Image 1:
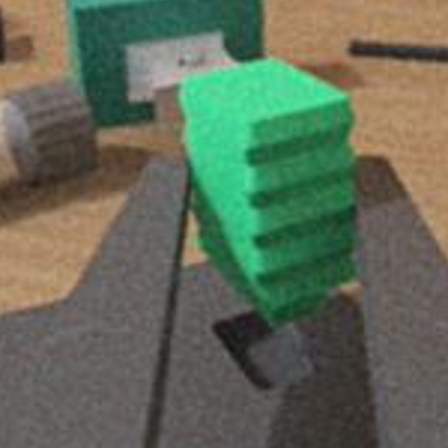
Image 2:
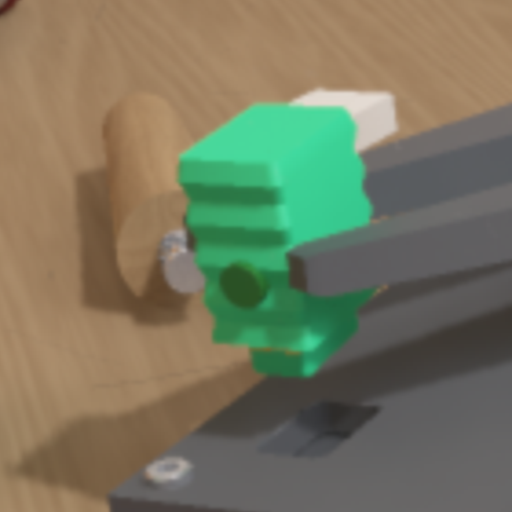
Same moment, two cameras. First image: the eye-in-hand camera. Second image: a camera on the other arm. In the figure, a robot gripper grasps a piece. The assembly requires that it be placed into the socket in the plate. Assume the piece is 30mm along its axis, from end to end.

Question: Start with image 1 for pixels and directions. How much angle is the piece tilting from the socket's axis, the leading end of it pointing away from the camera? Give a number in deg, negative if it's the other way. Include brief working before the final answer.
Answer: Leading end at (275, 293)
20 mm back along its center line: (266, 160)
If it were straight, that would be at (271, 164)
The difference has a component of 4.9 px farther from the camera
At about 3.82 px/mm, that's 4.9 / 3.82 = 1.3 mm
Its tail end leans asin(1.3 / 20) = 4° that way, so its leading end points closer to the camera
=> -4
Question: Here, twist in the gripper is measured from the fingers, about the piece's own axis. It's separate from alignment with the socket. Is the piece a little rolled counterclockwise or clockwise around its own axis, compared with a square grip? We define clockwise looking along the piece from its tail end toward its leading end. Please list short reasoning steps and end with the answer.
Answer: Across its leading end, its midline runs from (249, 302) to (300, 285)
Square in the fingers, that would run from (246, 295) to (304, 292)
So it's rolled about 27° counterclockwise
=> counterclockwise
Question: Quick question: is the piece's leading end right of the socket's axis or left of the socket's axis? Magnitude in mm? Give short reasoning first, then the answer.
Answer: Leading end at (275, 293), socket at (265, 345)
Gap along the axis ≈ 10.0 mm
Pushed straight in, it lands at (276, 348)
Its miss has a component of 11.2 px right
Scale that way ≈ 7.12 px/mm
Offset = 11.2 / 7.12 = 1.6 mm
=> 1.6 mm right
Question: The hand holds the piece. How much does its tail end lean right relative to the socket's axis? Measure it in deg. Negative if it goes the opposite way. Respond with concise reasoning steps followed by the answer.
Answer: Leading end at (275, 293)
20 mm back along its center line: (266, 160)
If it were straight, that would be at (271, 164)
The difference has a component of 5.3 px left
At about 8.12 px/mm, that's 5.3 / 8.12 = 0.7 mm
Its tail end leans asin(0.7 / 20) = 2° that way, so its leading end points right
=> -2
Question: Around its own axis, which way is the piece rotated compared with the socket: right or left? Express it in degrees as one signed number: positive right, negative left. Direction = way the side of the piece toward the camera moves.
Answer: 0
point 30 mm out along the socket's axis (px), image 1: (258, 161)
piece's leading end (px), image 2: (307, 351)
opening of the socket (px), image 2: (319, 427)
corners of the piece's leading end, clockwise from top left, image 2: (254, 373), (307, 325), (359, 329), (307, 378)
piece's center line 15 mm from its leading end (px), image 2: (286, 243)
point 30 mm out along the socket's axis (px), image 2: (286, 206)
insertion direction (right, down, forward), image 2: [0.06, 0.91, 0.41]
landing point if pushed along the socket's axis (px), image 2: (318, 422)
